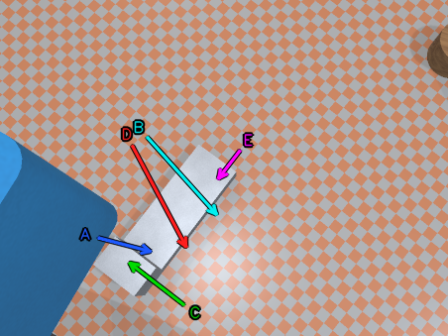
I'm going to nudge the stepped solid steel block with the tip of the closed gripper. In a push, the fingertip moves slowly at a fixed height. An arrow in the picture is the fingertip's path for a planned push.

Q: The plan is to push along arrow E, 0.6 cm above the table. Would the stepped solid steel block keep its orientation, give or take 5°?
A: Yes
